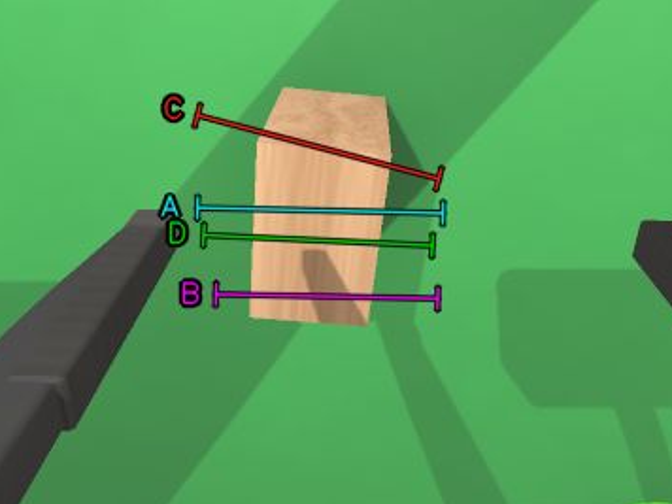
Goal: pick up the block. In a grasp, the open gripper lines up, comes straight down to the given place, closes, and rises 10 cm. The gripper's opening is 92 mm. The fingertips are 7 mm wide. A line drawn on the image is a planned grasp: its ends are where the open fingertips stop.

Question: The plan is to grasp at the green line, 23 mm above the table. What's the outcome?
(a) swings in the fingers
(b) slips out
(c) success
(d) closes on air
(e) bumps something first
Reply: c
